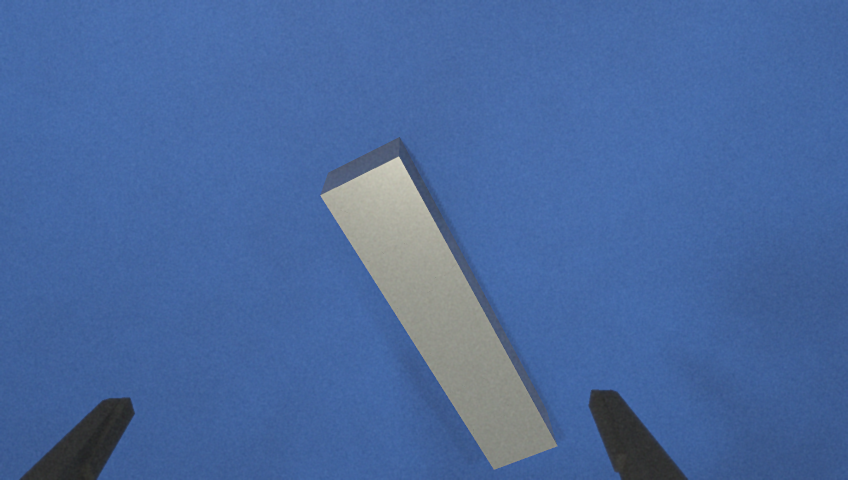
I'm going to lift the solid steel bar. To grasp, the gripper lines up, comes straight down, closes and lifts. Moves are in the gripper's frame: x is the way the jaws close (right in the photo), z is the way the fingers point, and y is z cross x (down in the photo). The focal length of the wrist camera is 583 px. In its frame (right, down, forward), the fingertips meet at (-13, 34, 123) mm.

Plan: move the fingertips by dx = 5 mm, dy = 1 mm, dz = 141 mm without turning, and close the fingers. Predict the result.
The fingers miss it, and close on air.

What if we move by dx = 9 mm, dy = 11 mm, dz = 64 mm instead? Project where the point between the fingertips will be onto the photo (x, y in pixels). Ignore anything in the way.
(406, 284)

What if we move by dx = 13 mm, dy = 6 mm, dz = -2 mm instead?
(424, 429)

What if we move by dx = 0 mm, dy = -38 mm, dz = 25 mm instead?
(363, 190)

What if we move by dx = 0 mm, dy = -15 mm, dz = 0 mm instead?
(360, 343)
